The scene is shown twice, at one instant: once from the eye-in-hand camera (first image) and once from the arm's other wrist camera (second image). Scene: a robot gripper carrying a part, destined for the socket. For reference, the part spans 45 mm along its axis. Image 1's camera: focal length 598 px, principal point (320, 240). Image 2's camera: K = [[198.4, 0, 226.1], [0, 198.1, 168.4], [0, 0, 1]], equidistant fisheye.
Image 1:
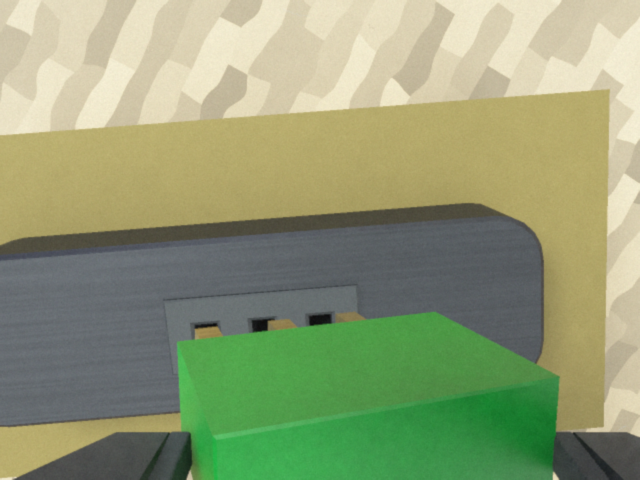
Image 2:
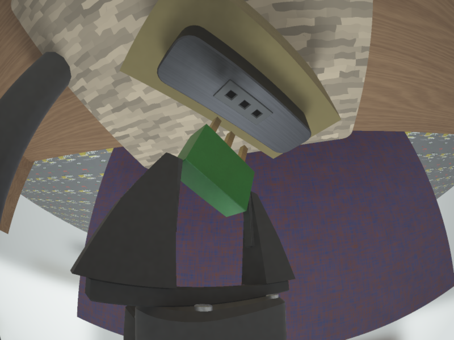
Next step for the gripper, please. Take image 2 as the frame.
Tilt the part's rear end 12° right and 13° farther from the camera, pivoting on its leading end. Twist it 4° counterclockwise, as seen from its rear end. Shift the part 9.4 mm right and 2.6 mm closer to the camera. Then push it straight in.

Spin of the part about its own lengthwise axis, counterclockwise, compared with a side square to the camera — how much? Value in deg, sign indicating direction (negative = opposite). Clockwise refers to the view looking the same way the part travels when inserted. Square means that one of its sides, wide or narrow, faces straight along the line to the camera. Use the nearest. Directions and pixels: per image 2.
-30
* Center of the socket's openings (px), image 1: (263, 331)
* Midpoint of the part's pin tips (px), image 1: (278, 330)
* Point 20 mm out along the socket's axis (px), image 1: (257, 369)
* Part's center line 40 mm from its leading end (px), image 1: (383, 443)
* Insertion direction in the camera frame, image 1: [-0.03, -0.19, 0.98]
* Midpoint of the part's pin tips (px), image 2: (231, 134)
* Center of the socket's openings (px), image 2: (244, 104)
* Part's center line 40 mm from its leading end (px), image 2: (211, 184)
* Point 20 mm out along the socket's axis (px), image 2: (246, 125)
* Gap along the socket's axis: 24.3 mm
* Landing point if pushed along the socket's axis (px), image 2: (230, 108)
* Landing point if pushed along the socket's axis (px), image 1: (283, 290)

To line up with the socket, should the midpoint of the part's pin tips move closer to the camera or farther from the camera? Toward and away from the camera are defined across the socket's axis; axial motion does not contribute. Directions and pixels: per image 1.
Farther
